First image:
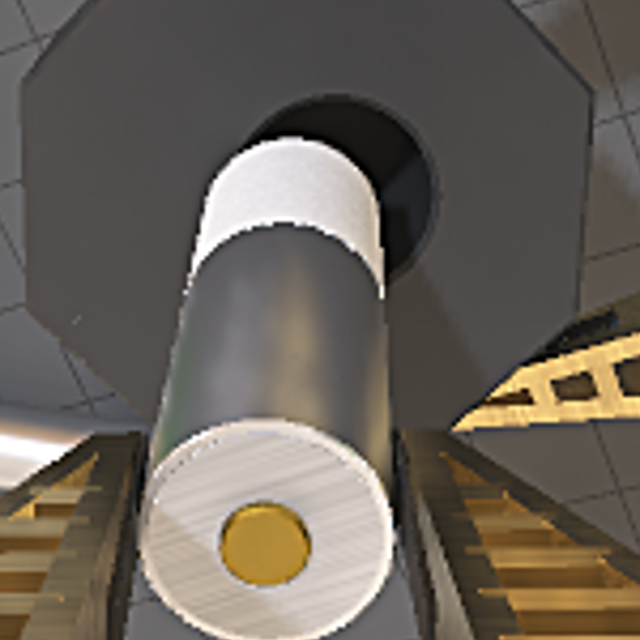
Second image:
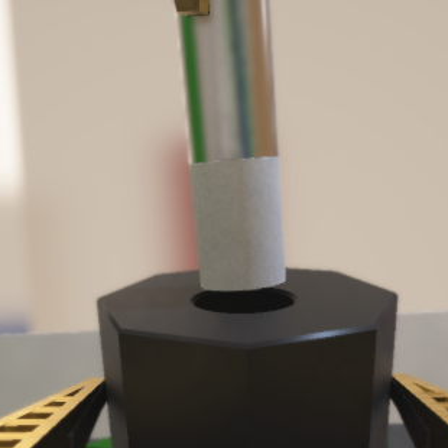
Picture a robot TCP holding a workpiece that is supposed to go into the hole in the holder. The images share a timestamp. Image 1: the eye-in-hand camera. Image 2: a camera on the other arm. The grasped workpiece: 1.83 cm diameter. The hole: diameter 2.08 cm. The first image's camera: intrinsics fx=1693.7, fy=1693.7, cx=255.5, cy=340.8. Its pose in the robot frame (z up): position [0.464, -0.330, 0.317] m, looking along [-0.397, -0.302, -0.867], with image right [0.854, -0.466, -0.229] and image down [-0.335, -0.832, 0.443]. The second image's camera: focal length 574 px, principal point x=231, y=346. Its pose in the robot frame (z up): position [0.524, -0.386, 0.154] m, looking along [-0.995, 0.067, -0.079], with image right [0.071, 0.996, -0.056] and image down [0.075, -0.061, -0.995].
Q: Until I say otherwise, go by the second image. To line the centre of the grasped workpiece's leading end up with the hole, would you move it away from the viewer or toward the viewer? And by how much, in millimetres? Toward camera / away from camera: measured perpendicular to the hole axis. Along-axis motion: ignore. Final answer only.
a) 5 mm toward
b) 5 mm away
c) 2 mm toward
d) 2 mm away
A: a

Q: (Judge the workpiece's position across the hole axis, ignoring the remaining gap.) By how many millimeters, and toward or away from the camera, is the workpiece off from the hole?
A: 5 mm away from the camera.

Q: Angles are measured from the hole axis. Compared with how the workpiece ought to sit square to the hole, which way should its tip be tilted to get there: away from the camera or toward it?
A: Away from the camera

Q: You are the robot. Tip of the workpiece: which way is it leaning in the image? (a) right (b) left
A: a

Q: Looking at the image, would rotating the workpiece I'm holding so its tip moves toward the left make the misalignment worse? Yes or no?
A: No

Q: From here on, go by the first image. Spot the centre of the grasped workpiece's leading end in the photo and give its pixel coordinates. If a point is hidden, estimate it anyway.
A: x=291, y=221

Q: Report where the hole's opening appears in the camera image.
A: x=334, y=199

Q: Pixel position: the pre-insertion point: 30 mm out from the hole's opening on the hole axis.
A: x=348, y=284

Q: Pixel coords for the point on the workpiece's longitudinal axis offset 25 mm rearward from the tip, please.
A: x=283, y=315

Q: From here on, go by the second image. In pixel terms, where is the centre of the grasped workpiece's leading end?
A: x=243, y=284

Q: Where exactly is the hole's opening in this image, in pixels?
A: x=243, y=298

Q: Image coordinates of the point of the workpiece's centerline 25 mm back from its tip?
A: x=234, y=163

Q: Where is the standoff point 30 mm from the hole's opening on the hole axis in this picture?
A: x=241, y=146

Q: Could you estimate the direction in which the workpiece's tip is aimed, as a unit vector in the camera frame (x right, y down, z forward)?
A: [0.08, 0.96, 0.27]

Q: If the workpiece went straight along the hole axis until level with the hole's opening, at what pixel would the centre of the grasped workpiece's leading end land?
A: x=243, y=292

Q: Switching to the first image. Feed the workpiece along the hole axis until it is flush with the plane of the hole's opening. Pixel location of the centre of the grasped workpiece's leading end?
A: x=291, y=217
